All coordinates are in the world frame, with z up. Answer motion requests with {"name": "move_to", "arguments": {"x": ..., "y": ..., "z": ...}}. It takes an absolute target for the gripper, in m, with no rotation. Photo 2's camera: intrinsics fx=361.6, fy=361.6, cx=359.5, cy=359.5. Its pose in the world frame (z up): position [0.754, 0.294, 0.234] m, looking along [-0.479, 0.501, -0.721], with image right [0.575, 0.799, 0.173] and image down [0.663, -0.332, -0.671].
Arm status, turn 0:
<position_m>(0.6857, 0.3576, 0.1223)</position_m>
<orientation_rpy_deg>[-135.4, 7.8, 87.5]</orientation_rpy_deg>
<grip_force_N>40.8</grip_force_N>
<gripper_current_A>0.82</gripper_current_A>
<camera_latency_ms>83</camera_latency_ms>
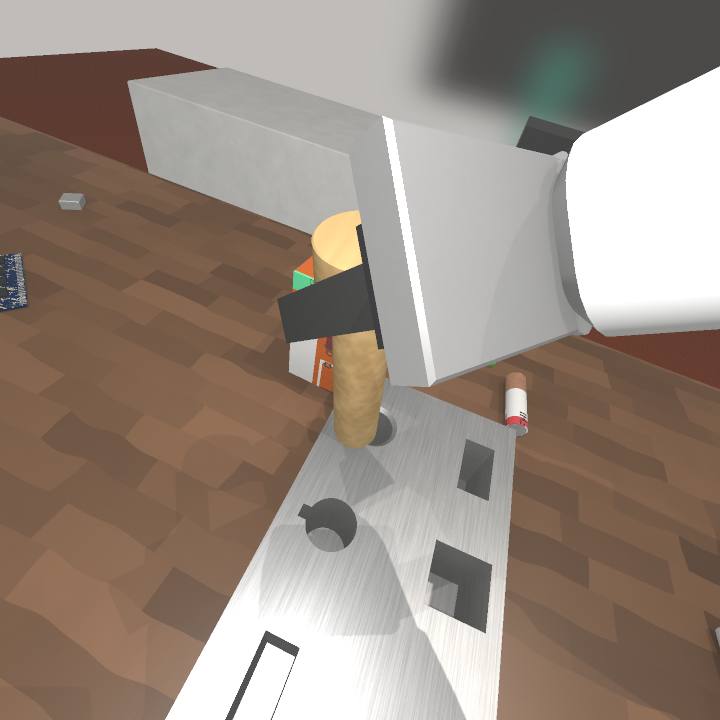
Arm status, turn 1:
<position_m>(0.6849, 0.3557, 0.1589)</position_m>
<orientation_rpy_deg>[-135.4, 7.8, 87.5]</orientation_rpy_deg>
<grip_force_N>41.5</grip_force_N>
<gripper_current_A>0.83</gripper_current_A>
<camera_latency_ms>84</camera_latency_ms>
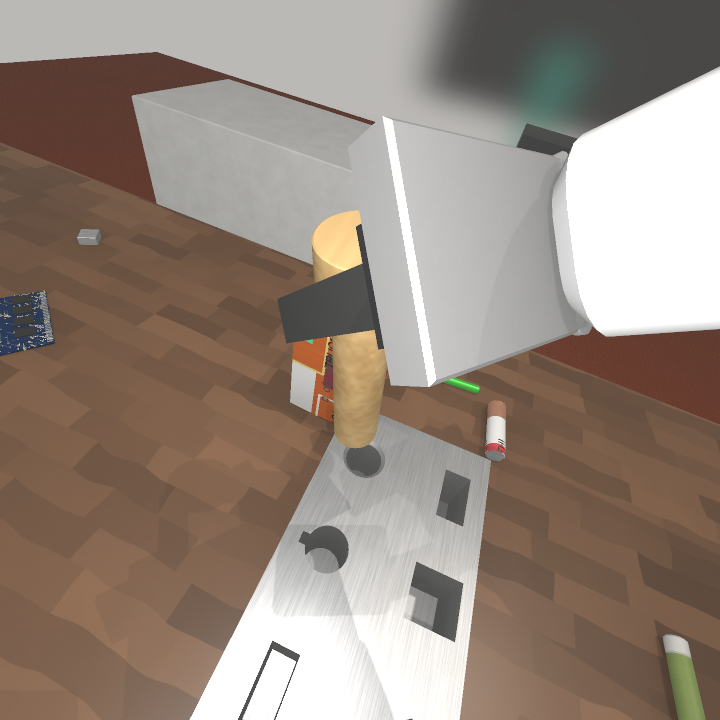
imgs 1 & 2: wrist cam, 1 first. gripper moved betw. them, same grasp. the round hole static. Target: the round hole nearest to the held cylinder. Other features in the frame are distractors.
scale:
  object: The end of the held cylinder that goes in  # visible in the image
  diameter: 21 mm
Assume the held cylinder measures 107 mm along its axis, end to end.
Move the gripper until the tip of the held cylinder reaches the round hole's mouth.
{"name": "move_to", "arguments": {"x": 0.6864, "y": 0.3693, "z": 0.1199}}
